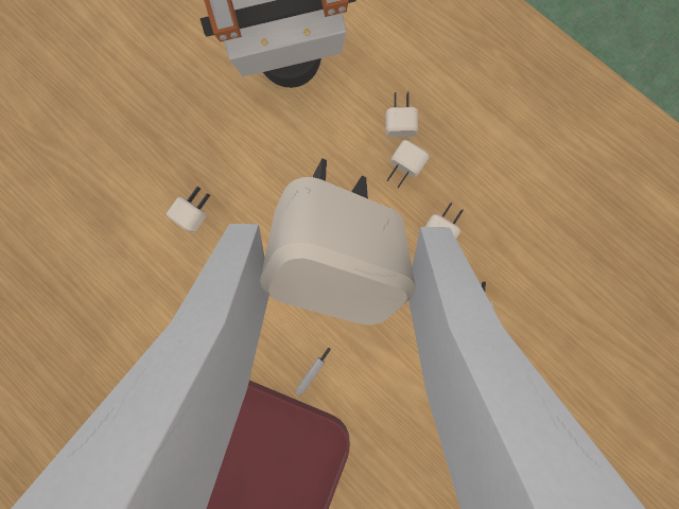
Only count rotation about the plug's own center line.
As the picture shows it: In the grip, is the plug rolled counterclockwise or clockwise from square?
clockwise
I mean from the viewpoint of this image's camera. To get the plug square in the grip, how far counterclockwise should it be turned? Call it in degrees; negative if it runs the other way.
26.1
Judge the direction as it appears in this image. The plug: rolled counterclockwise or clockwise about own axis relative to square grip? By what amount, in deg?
26.1° clockwise
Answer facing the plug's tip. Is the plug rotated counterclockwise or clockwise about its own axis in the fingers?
counterclockwise
